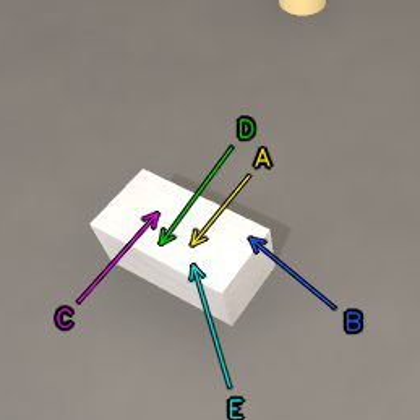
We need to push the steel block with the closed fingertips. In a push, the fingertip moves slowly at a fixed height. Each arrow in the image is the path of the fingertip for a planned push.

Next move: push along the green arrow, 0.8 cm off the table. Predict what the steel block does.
It slides, and turns counterclockwise by about 45° (seen from above).
